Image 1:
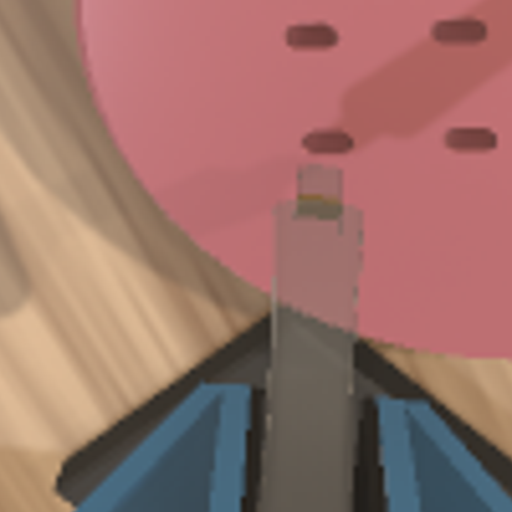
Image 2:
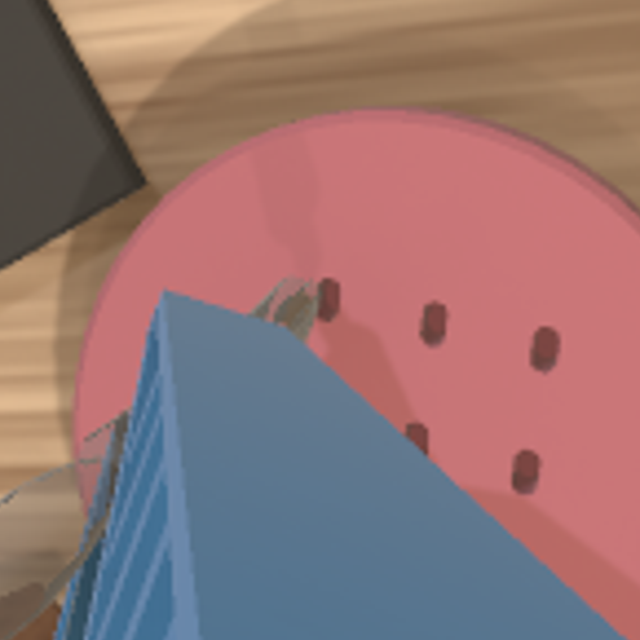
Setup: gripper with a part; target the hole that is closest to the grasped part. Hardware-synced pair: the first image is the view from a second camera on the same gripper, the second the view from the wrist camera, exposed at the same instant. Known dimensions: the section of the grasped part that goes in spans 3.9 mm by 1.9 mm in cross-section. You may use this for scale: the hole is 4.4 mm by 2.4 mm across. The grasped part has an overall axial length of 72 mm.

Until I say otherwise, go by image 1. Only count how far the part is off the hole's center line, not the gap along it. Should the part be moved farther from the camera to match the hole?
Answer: No
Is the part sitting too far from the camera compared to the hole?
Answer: Yes
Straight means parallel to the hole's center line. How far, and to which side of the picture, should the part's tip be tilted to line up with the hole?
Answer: 6.3° to the right
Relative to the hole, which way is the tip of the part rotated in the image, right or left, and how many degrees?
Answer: Left, 6.3 degrees
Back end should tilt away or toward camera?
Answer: toward
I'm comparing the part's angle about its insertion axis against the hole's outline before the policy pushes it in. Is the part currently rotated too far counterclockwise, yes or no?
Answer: No.
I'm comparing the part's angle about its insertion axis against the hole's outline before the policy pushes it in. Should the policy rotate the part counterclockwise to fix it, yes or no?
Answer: Yes.
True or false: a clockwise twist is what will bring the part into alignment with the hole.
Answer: False
